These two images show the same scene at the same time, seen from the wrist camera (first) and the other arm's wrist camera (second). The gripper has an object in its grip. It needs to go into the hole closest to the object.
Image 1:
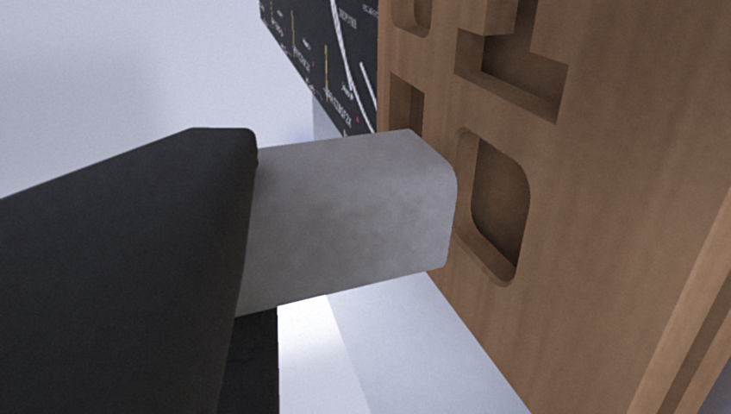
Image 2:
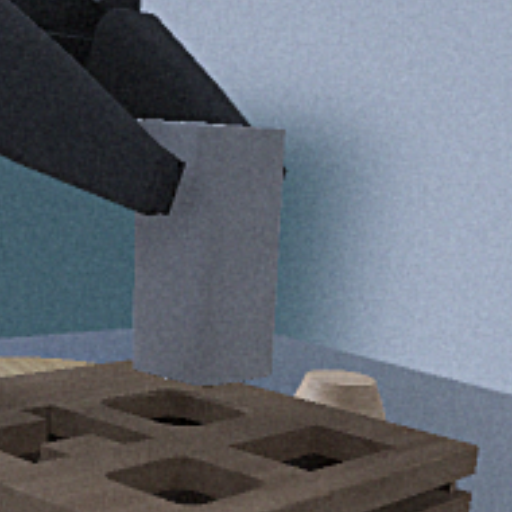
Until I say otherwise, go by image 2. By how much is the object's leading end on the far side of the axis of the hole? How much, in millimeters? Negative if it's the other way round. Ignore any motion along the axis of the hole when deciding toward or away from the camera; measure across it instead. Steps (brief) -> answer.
Image 2: tip at [202, 371], hole at [177, 406]
Image 1: tip at [423, 197], hole at [480, 205]
Let g be the gap along the axis, d the offset away from image 2's camera, and s the offset to the right in image 2
s ≈ 5.6 mm
In image 2 it looks 8.9 mm out along the axis: 0.97 g + 0.24 d = 8.9
In image 1 it looks -4.6 mm across the axis (down is positive): 0.99 d + 0.12 s = -4.6
Solving: g = 10.5 mm, d = -5.3 mm
So: -5.3

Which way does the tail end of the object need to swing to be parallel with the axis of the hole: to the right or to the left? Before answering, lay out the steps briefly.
Tip at [202, 371]
50 mm back along its center line: [210, 153]
If it were straight, that would be at [216, 153]
The difference has a component of 6.4 px to the left
At about 4.43 px/mm, that's 6.4 / 4.43 = 1.4 mm
Its tail end leans asin(1.4 / 50) = 2° that way, so its tip points to the right
So: right

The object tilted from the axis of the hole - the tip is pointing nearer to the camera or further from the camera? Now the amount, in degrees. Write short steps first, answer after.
If it were straight, the object would be seen about 78° from end-on
It's seen about 78° from end-on
Its tail end leans 78 - 78 = 0°
So: 0°
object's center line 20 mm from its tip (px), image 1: [341, 211]
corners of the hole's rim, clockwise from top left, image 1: [455, 124], [532, 176], [507, 294], [444, 226]
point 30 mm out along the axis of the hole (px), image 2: [184, 284]
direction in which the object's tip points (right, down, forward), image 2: [-0.07, 0.94, 0.35]
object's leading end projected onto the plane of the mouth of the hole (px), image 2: [200, 413]
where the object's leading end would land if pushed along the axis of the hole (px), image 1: [463, 189]
